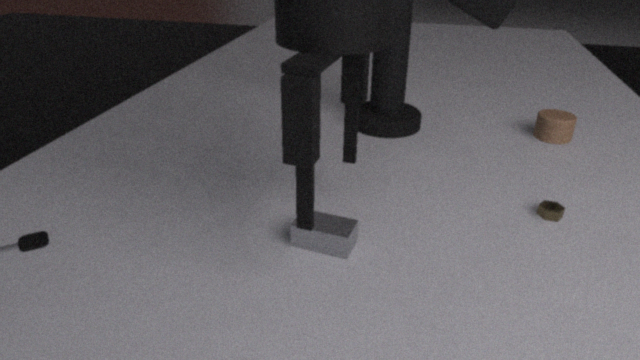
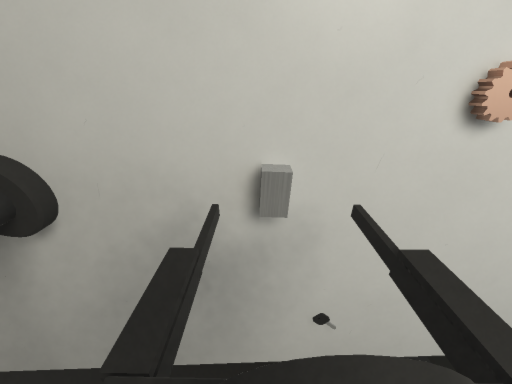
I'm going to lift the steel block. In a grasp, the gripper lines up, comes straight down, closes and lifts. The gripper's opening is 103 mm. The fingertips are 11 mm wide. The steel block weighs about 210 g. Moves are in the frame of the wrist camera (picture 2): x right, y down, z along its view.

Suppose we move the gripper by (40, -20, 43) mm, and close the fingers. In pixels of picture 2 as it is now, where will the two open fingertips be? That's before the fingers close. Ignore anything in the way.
(267, 185) and (371, 185)

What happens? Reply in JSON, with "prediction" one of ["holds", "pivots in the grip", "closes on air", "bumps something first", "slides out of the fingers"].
{"prediction": "bumps something first"}

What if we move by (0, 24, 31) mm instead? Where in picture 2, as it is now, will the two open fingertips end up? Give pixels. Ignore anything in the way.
(225, 232) and (335, 233)

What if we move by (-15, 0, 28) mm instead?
(208, 206) and (320, 207)

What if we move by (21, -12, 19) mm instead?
(247, 194) and (364, 194)

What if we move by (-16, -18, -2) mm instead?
(198, 186) and (332, 186)
